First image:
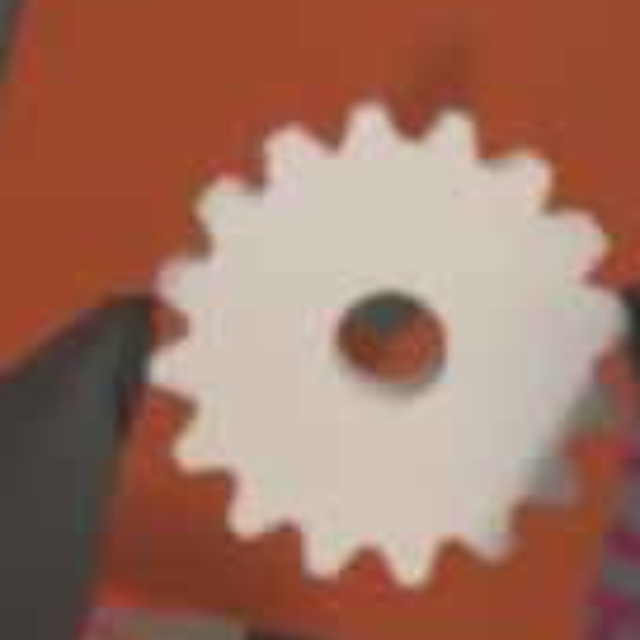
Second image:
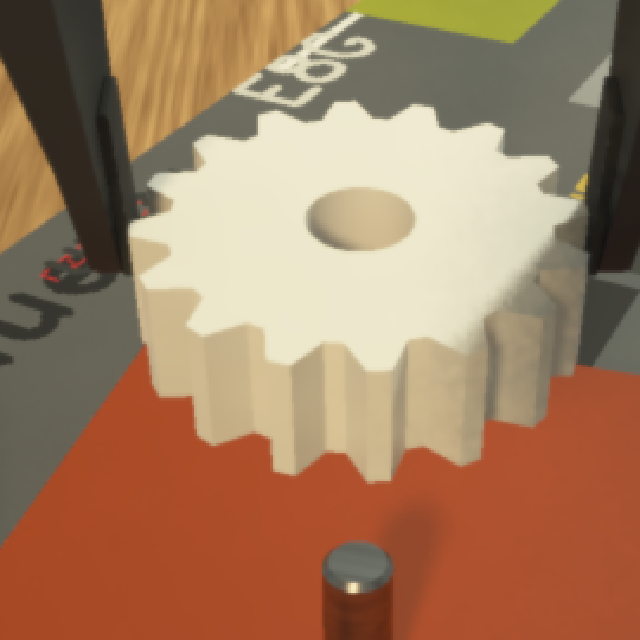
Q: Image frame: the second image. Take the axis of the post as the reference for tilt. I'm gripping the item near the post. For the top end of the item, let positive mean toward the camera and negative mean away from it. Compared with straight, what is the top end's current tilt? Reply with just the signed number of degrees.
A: 6
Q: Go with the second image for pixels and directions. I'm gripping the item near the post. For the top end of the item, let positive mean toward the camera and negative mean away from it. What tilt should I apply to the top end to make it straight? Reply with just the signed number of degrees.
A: -6
